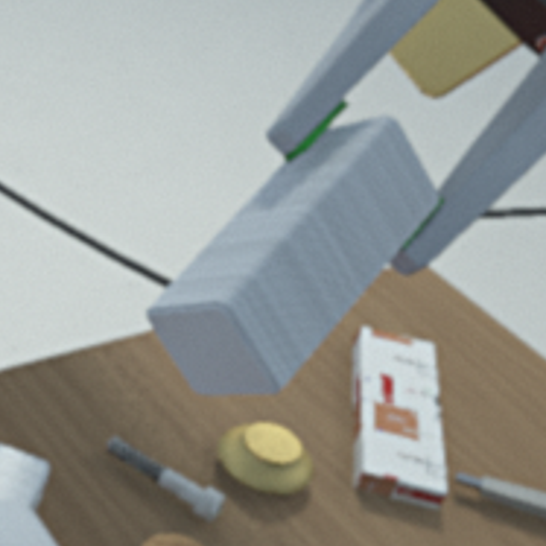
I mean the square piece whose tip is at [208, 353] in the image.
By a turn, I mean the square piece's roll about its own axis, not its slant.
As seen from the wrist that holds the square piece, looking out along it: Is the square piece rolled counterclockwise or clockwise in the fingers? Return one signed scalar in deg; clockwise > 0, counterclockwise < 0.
-19

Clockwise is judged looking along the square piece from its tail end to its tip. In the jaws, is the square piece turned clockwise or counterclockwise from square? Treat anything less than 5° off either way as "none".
counterclockwise

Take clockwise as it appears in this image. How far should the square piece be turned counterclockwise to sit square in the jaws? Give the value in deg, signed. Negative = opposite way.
19
